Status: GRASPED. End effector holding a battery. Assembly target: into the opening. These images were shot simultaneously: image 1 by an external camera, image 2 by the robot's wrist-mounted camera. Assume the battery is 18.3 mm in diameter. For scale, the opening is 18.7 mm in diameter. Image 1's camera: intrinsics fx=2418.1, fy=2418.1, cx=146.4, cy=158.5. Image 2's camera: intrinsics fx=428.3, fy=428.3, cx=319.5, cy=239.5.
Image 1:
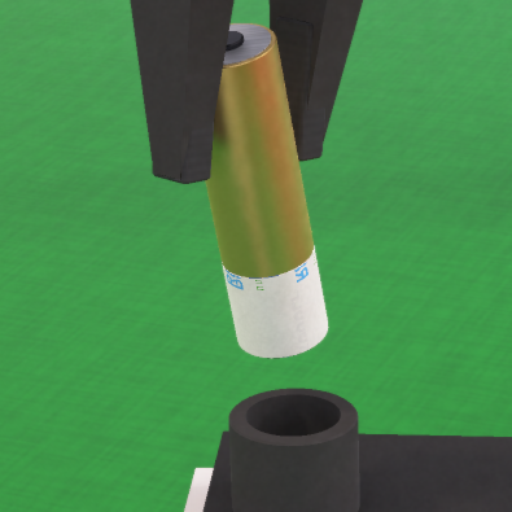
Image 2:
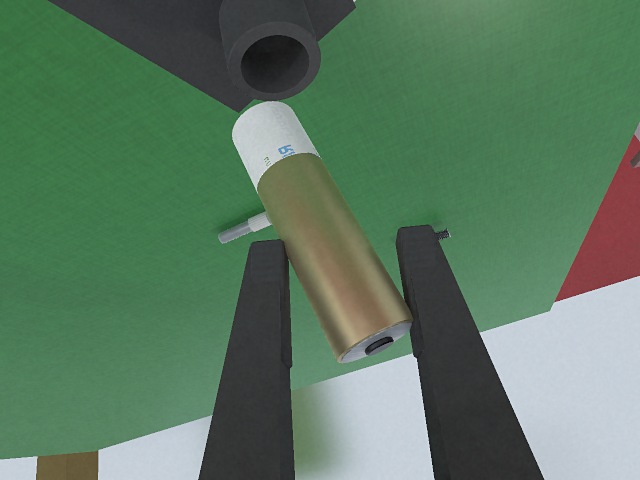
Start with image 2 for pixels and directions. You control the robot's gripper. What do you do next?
Swing the battery's rear end 11.8° to the left, pivoting on its tip. Shift the battery 7 mm to the right and 8 mm toward the viewer. Then guide it straight in.
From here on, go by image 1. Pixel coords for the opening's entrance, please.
(293, 415)
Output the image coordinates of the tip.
(283, 333)
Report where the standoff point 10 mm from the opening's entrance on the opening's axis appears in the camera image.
(291, 368)
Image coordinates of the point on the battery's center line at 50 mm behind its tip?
(241, 114)
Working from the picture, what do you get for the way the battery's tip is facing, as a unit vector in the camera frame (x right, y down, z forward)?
[0.19, 0.86, 0.47]
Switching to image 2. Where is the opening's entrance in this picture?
(275, 66)
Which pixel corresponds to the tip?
(264, 127)
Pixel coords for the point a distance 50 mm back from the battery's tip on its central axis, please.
(345, 282)
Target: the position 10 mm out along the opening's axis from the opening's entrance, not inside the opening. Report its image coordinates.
(282, 92)
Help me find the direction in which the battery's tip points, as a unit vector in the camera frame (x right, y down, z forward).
[-0.42, -0.80, 0.43]
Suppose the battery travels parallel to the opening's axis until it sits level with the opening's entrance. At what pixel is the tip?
(256, 94)
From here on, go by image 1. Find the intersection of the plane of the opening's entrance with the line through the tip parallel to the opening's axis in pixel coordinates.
(284, 392)
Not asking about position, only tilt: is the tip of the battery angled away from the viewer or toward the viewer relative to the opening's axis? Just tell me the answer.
Away
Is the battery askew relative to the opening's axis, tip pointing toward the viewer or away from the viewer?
Away
